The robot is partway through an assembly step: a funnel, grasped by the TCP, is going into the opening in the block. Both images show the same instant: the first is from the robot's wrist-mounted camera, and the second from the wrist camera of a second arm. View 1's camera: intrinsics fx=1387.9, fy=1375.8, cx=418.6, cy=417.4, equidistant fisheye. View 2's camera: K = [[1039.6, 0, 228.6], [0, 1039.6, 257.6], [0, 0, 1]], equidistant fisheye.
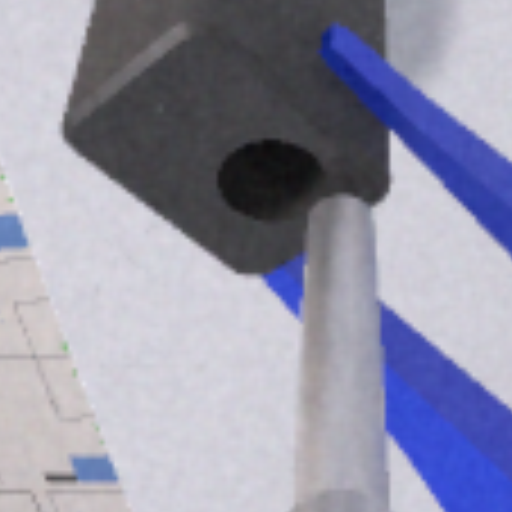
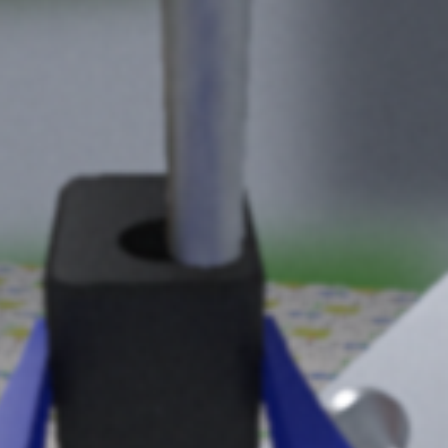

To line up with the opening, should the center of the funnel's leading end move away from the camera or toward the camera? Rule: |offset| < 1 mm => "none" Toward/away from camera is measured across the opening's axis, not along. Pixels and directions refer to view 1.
Toward

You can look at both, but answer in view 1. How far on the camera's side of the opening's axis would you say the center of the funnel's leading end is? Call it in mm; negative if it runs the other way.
-3.8

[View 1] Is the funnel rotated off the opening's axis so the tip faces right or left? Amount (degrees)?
0°

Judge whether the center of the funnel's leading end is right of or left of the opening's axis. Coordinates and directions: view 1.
Right

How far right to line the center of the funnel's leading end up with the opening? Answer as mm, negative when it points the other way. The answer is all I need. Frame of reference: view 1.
-9.2

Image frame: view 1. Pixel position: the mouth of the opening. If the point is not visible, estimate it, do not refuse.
[271, 181]

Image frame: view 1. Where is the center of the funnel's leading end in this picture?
[341, 220]

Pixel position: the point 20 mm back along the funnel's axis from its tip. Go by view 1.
[340, 332]

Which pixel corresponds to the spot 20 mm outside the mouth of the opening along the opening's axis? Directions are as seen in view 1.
[264, 290]

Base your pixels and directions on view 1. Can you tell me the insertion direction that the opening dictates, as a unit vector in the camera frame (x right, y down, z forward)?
[-0.03, -0.77, 0.64]

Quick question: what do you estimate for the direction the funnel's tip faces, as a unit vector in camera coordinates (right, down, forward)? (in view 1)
[-0.03, -0.77, 0.64]

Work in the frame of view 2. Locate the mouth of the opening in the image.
[170, 239]

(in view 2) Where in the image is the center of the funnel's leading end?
[205, 249]

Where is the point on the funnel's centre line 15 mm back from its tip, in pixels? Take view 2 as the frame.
[205, 131]

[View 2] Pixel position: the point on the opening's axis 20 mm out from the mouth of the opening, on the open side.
[169, 91]

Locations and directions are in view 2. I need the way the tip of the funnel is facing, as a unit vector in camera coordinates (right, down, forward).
[-0.01, 0.89, 0.45]

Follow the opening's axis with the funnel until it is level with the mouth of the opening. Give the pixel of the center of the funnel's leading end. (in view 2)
[205, 270]

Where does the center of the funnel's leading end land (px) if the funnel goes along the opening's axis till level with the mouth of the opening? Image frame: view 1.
[341, 206]

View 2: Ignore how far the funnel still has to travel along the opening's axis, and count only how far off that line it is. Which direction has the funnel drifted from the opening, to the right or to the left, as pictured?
It has drifted to the right.

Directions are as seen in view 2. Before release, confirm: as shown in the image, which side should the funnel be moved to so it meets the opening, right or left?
Left
